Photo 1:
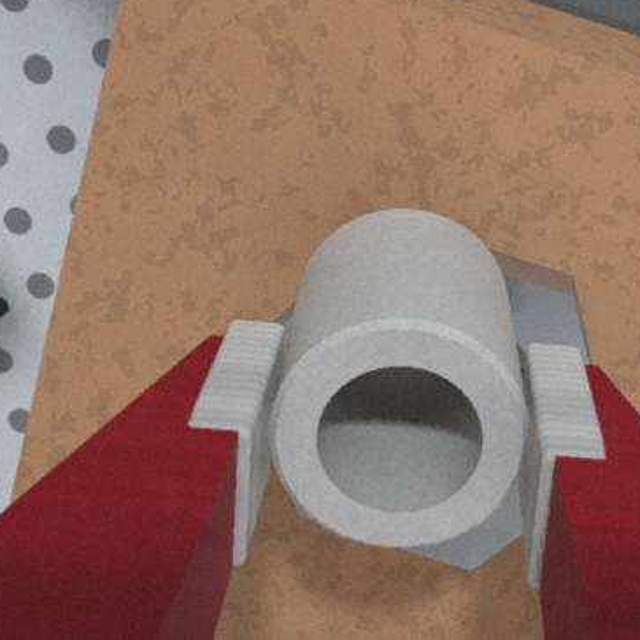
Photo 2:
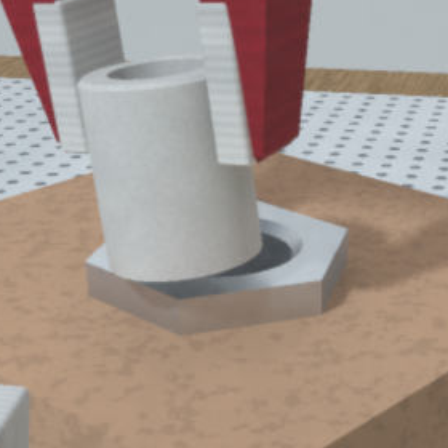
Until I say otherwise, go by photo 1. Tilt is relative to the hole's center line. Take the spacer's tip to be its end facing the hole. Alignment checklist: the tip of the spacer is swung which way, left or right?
left
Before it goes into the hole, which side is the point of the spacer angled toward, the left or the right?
It's angled toward the left.
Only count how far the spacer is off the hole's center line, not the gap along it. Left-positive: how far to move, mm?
-6.4 mm
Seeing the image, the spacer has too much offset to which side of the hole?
The left
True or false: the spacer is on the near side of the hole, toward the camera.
True
